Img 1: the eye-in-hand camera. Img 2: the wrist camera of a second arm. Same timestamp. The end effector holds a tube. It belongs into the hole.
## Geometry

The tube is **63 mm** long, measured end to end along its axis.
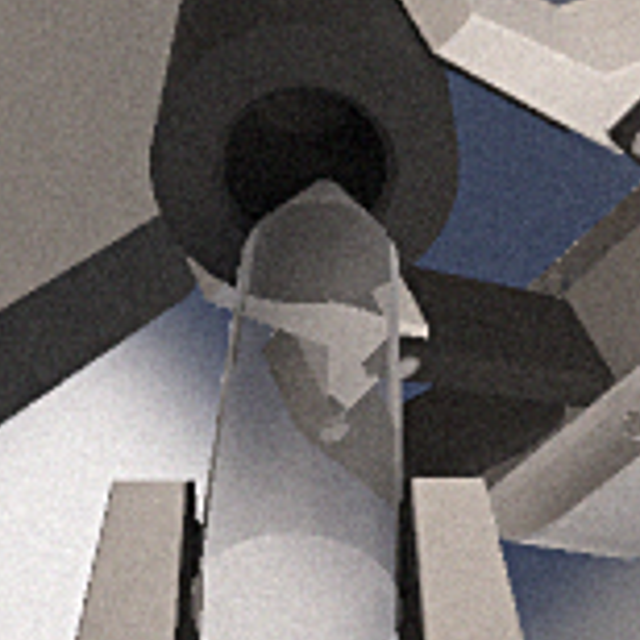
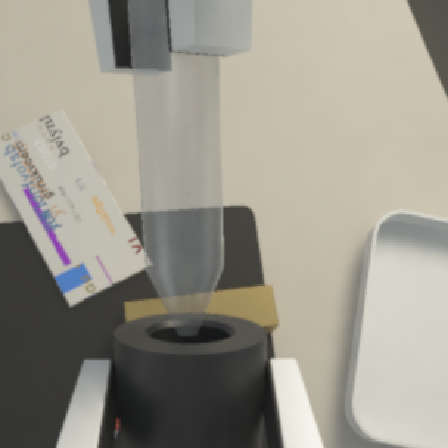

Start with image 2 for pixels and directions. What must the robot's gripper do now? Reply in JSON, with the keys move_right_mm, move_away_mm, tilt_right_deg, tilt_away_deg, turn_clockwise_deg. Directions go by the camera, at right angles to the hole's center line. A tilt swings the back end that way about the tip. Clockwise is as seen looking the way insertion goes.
{"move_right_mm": 0.7, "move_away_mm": 3.5, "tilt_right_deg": 2, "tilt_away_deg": -1, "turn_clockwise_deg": 0}
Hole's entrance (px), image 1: (304, 173)
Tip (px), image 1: (325, 197)
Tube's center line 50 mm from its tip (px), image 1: (303, 498)
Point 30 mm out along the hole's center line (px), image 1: (302, 326)
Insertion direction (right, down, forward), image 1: [0.00, -0.64, 0.77]
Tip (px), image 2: (187, 333)
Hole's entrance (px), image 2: (190, 330)
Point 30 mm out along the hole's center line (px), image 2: (190, 192)
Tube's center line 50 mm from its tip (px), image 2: (176, 82)
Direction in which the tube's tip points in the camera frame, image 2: [0.03, 0.96, 0.29]
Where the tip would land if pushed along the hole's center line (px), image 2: (187, 334)
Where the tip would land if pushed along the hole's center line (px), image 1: (325, 196)
